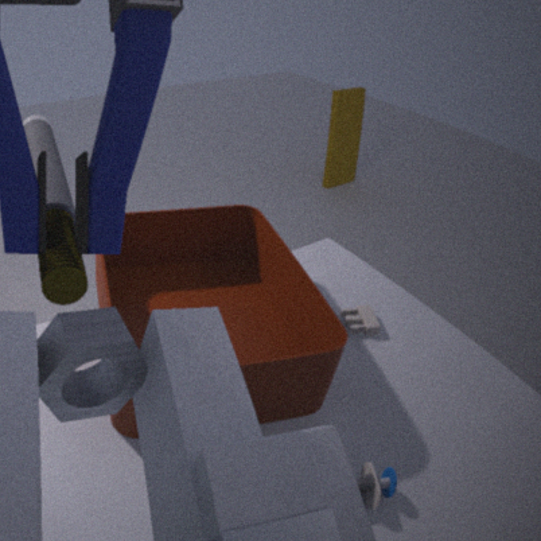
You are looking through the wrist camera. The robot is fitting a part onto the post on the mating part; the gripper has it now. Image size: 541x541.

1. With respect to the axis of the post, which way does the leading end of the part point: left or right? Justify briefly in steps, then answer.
Leading end at (80, 347)
10 mm back along its center line: (95, 383)
If it were straight, that would be at (86, 383)
The difference has a component of 9.0 px right
At about 5.61 px/mm, that's 9.0 / 5.61 = 1.6 mm
Its tail end leans asin(1.6 / 10) = 9° that way, so its leading end points left
Answer: left
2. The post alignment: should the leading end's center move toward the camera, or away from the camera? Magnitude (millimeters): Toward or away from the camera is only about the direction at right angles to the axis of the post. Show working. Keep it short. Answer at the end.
Leading end at (80, 347), post at (65, 287)
Gap along the axis ≈ 28.3 mm
Pushed straight on, it lands at (66, 269)
Its miss has a component of 16.9 px toward the camera
Scale that way ≈ 3.39 px/mm
Offset = 16.9 / 3.39 = 5.0 mm
Answer: 5.0 mm away
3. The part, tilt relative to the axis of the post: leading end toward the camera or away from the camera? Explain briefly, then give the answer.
If it were straight, the part would be seen about 42° from end-on
It's seen about 46° from end-on
Its tail end leans 46 - 42 = 4° away from the camera, so its leading end points toward the camera
Answer: toward
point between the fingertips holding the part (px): (86, 347)
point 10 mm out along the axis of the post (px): (69, 311)
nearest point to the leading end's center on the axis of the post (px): (78, 366)
